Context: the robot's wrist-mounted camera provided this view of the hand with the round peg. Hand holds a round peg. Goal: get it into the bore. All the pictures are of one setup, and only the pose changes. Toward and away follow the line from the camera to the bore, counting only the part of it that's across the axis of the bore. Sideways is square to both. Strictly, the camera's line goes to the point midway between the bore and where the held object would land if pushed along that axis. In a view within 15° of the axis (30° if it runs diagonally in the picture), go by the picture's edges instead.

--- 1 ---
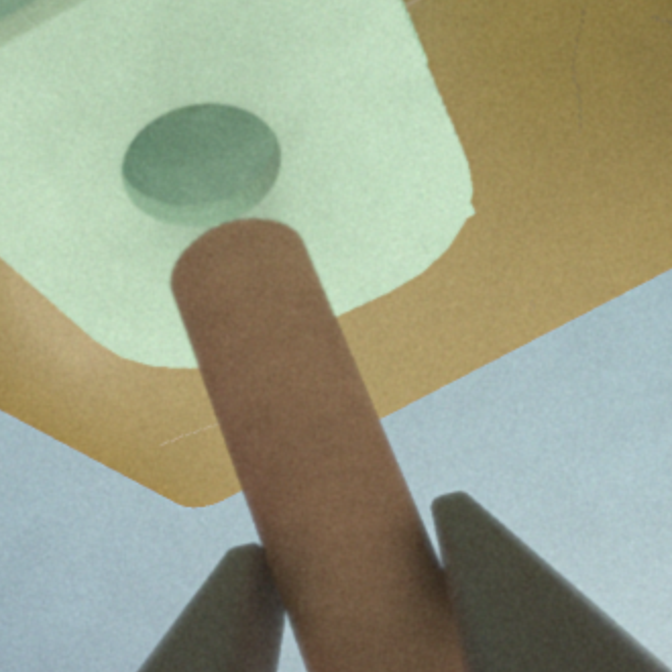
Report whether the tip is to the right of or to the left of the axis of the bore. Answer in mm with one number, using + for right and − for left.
+1.0
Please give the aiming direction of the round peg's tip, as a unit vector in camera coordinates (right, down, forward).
[-0.34, -0.86, 0.39]
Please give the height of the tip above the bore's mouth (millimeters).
7.6 mm

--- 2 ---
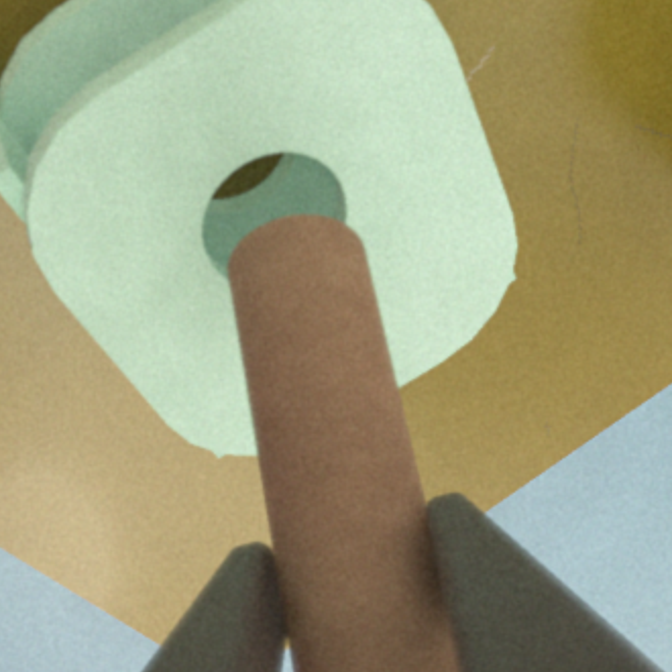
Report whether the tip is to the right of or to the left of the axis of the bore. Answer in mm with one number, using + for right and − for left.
+0.1
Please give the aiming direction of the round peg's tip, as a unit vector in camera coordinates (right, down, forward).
[-0.18, -0.88, 0.44]
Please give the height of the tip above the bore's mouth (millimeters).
4.7 mm

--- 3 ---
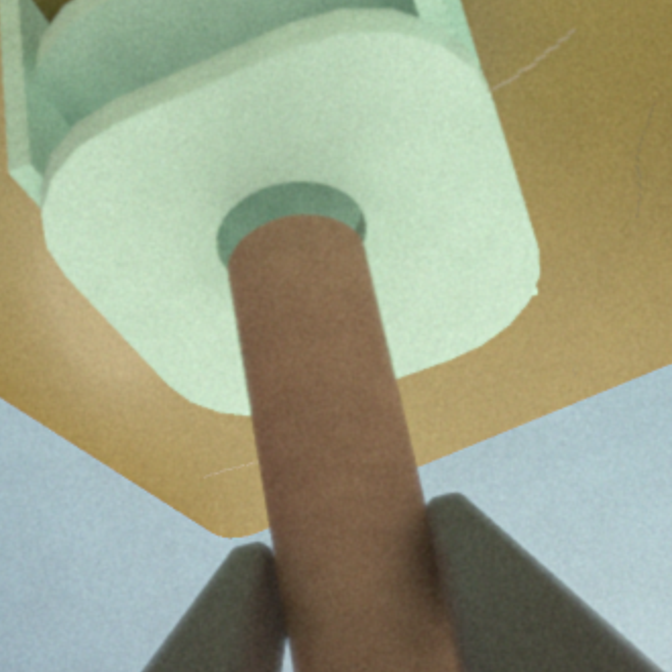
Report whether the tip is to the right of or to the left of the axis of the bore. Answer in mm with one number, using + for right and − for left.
0.0
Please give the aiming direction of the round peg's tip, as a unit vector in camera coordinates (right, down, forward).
[-0.18, -0.88, 0.44]
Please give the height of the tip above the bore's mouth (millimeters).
2.8 mm
